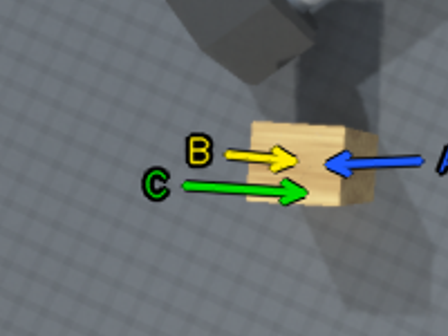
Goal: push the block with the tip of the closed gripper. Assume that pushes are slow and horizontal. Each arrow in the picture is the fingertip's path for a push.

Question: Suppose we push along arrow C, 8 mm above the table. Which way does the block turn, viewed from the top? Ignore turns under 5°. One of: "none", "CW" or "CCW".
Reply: CCW
